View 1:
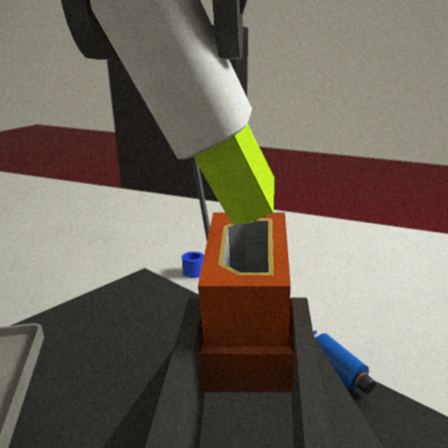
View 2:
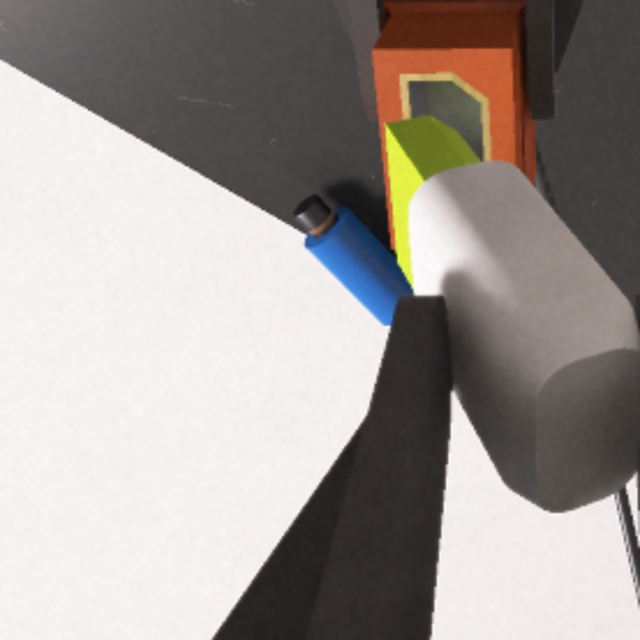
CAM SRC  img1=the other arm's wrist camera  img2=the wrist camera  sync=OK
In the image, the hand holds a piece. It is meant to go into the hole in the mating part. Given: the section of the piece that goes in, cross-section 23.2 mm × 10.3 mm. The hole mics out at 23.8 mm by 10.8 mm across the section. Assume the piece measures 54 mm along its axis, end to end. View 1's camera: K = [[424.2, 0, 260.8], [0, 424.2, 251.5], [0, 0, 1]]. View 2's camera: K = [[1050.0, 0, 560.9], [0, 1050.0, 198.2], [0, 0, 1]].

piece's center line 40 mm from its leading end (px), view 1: (165, 32)
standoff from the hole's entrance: 12 mm
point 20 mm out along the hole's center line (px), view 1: (244, 170)
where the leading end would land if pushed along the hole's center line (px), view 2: (435, 153)
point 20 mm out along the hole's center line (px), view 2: (432, 212)
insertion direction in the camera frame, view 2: [0.01, -0.44, 0.90]
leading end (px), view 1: (254, 202)
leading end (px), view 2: (425, 186)
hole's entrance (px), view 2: (448, 153)
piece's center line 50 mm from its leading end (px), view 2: (576, 411)

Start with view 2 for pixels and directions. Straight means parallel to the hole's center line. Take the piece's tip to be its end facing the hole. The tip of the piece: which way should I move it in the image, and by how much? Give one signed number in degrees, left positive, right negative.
-27°

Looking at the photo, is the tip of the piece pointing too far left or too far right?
It's pointing too far left.
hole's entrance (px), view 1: (246, 244)
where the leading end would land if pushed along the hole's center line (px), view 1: (255, 244)

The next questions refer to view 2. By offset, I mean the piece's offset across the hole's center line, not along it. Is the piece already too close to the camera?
No

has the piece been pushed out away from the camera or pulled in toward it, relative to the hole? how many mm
pushed out away from the camera, 1 mm

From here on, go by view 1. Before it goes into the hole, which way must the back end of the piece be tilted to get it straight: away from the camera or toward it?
The back end must be tilted 8° toward the camera.

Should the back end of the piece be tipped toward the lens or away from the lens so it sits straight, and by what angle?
Toward the lens, 8°

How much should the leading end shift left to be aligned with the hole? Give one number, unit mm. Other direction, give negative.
2

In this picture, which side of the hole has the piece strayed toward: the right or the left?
It has strayed toward the right.
